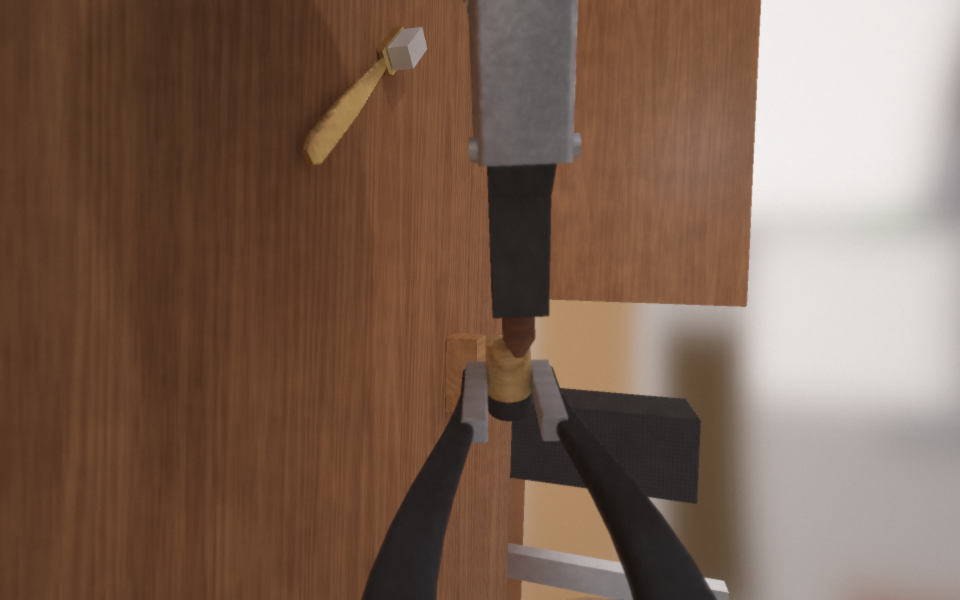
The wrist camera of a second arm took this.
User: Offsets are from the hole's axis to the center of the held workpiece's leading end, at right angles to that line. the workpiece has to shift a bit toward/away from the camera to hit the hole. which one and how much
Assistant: away, 11 mm

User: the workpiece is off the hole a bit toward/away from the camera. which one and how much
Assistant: toward, 11 mm

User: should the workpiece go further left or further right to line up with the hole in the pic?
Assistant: further left
